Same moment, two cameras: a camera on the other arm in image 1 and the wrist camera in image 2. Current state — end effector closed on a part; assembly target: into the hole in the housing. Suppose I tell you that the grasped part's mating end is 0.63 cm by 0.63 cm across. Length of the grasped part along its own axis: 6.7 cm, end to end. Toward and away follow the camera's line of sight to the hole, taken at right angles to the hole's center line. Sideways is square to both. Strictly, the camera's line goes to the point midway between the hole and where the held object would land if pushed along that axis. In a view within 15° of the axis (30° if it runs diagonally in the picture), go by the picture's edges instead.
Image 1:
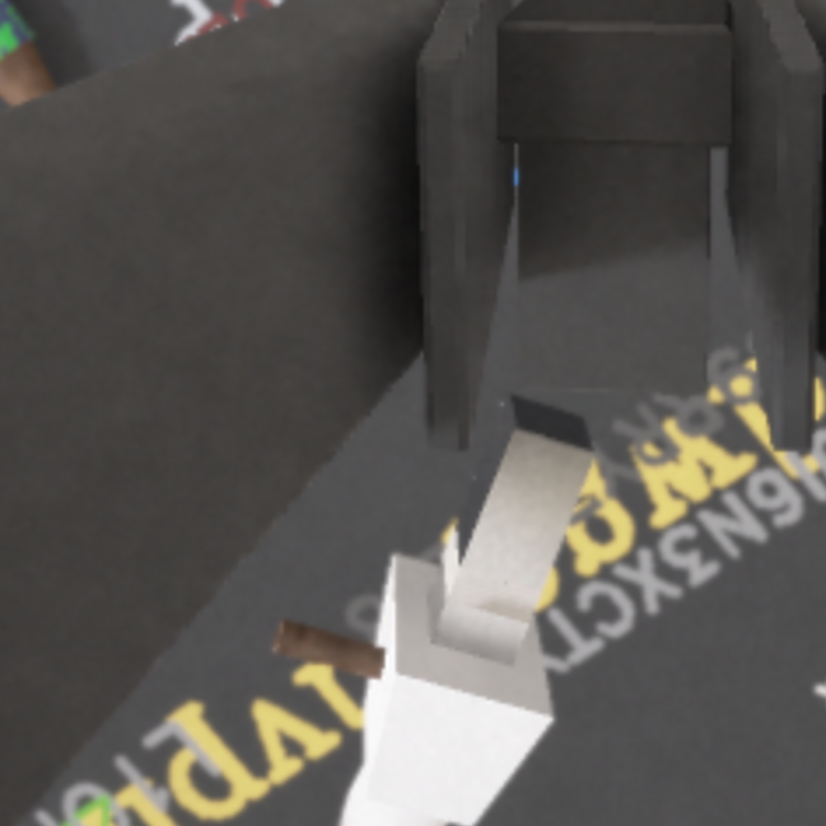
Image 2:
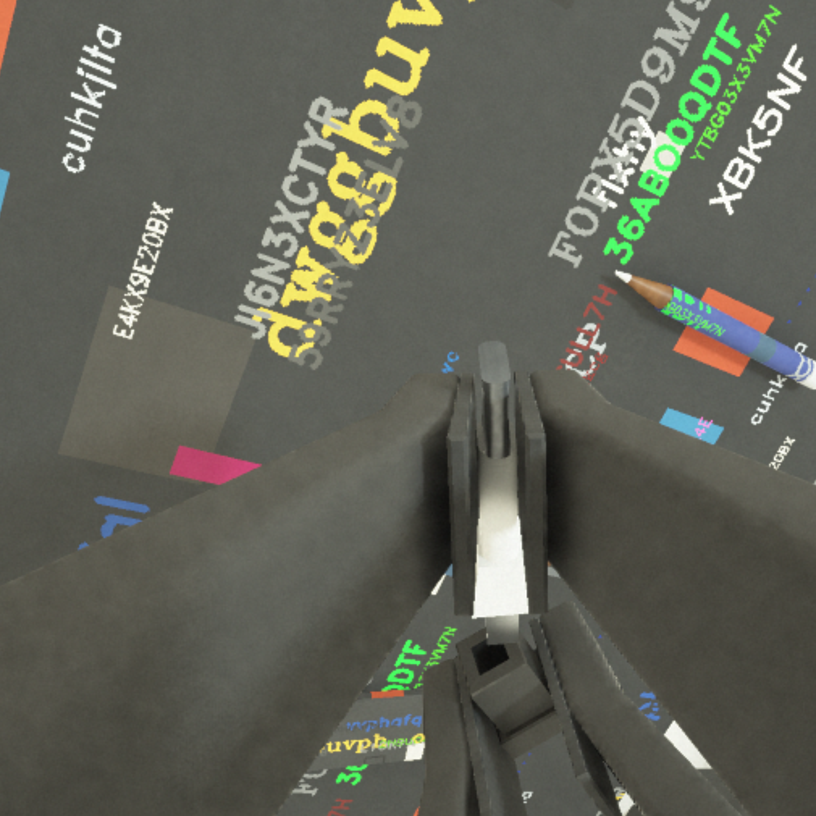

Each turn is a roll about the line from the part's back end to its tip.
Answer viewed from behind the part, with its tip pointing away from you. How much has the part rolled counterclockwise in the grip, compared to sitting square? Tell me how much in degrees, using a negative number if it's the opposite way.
4
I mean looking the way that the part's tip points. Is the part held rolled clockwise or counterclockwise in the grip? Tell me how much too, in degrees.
4° counterclockwise
